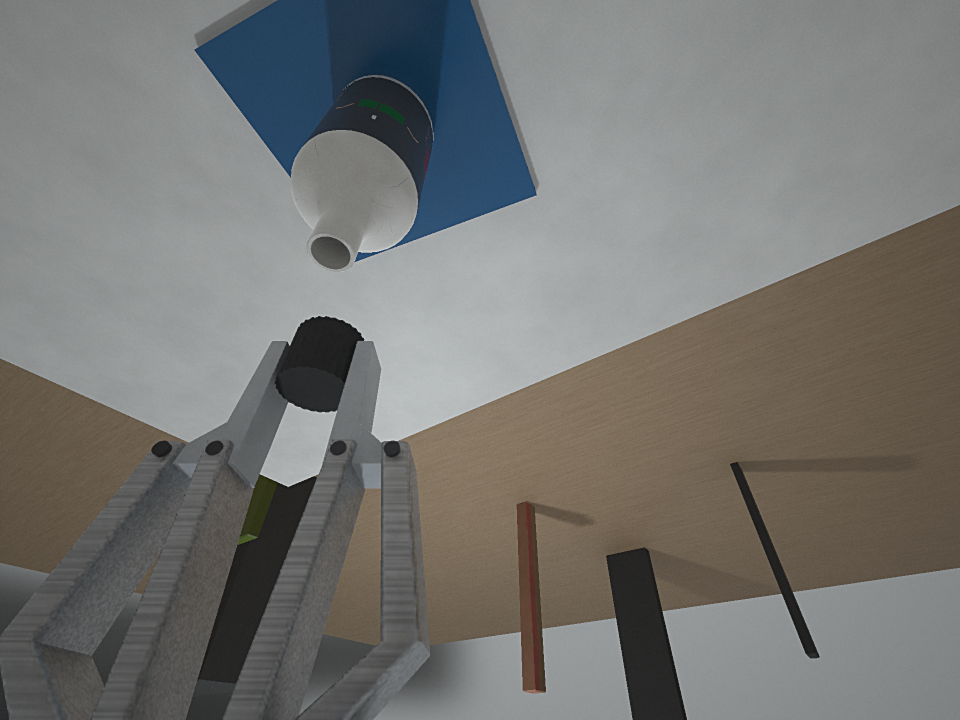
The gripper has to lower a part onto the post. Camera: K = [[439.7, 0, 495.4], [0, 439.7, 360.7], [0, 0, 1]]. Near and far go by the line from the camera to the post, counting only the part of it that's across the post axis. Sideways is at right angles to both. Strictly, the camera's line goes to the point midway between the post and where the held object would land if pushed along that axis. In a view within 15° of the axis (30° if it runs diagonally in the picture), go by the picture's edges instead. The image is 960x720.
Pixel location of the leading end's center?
(331, 340)

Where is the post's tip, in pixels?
(330, 253)

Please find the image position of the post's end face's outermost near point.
(337, 235)

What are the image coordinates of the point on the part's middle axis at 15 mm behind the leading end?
(321, 371)

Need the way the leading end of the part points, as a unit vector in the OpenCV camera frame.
[0.00, -0.74, 0.67]

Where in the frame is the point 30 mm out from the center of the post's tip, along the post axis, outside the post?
(308, 304)

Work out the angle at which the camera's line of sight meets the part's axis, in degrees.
49

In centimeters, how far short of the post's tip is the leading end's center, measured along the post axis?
2.73 cm

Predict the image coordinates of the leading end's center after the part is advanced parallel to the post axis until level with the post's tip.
(348, 294)

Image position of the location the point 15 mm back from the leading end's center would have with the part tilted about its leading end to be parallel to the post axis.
(321, 371)

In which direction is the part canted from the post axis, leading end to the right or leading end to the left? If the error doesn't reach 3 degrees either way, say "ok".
ok

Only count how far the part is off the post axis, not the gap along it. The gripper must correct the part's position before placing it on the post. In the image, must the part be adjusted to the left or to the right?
To the left

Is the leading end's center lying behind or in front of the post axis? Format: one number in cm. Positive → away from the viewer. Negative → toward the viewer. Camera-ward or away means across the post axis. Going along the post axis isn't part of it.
1.64

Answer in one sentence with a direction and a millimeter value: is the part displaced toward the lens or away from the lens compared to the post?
It is displaced 16.4 mm away from the lens.

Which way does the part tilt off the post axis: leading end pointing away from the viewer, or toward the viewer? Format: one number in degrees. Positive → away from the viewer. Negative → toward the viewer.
0
